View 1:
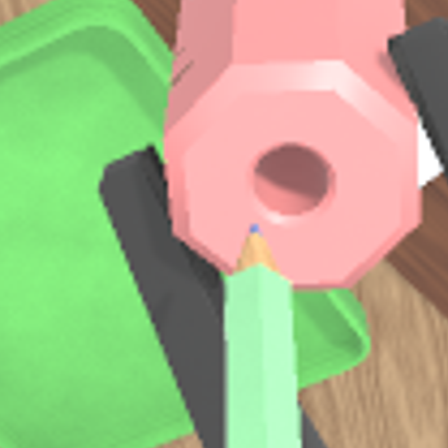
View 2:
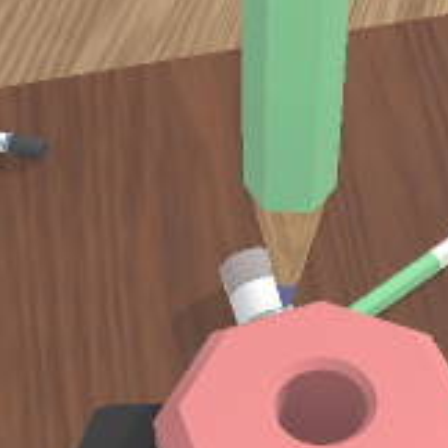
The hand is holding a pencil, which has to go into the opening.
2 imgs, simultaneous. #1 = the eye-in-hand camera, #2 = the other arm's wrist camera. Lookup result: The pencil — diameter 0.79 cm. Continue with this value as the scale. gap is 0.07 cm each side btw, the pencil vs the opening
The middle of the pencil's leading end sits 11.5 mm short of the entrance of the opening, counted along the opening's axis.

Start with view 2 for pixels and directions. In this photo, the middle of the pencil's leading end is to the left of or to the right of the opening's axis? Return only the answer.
left

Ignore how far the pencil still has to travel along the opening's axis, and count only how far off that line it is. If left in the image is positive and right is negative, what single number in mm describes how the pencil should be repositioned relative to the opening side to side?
-3 mm

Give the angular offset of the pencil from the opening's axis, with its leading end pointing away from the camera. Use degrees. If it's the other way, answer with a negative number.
1

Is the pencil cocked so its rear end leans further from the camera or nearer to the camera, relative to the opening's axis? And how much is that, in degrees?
nearer, 1 degree

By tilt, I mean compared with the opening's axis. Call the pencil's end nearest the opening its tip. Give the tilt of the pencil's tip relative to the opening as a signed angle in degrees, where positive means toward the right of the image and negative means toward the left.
-2°

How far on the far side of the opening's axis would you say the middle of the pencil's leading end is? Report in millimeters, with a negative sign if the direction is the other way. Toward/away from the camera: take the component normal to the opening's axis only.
2

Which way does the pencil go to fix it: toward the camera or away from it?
Toward the camera, 2 mm.
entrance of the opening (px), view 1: [290, 184]
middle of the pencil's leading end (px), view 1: [254, 226]
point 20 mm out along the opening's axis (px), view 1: [289, 267]
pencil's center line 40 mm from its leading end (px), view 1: [262, 424]
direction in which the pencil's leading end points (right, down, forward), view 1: [-0.06, -0.63, 0.78]
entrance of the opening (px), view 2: [321, 400]
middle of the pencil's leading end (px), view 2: [285, 304]
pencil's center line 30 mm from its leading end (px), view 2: [294, 43]
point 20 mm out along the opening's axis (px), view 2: [323, 259]
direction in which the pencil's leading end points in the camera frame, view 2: [-0.06, 0.73, 0.68]
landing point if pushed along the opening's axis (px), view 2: [287, 381]
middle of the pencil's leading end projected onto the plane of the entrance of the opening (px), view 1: [256, 180]
